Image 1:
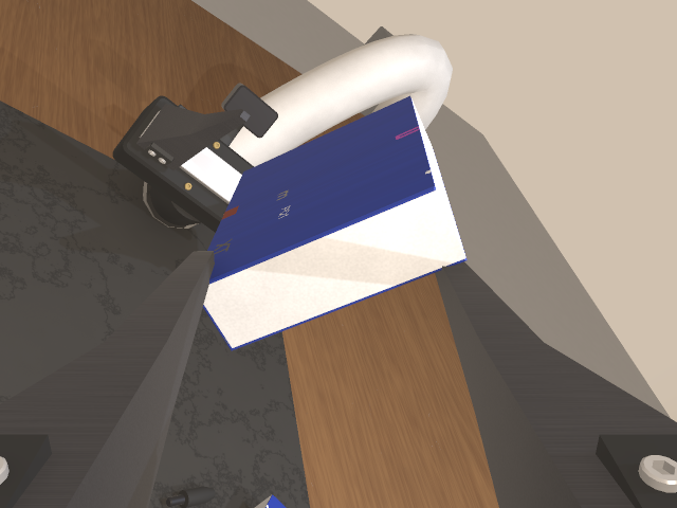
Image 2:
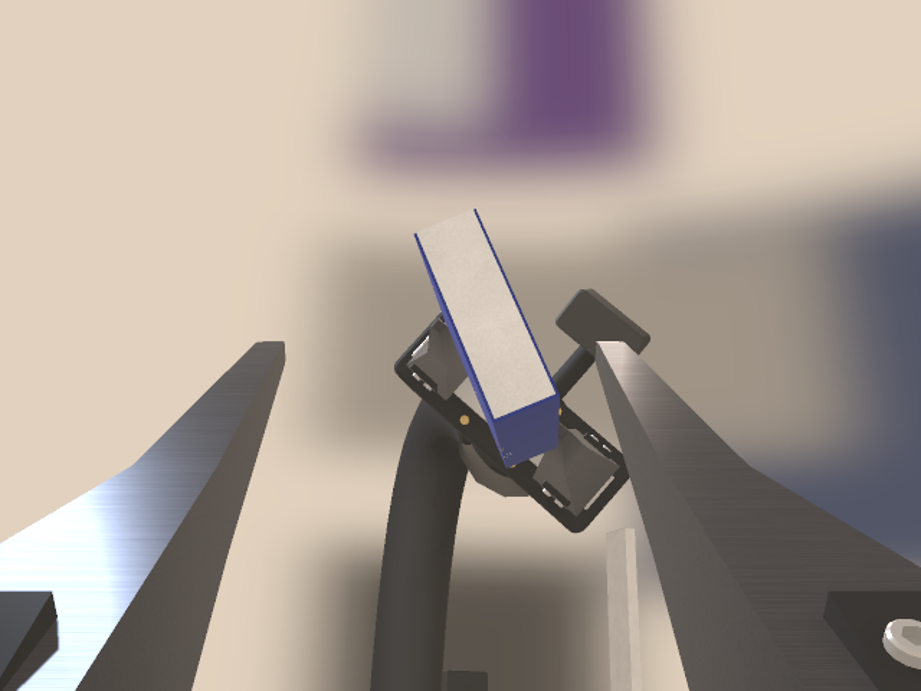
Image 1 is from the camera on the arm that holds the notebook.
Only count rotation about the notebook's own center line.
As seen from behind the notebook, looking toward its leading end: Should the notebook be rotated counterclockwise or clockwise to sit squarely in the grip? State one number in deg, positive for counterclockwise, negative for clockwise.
-26

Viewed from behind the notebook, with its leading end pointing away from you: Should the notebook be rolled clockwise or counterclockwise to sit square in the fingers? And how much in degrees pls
26° clockwise

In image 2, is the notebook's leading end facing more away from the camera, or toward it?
toward
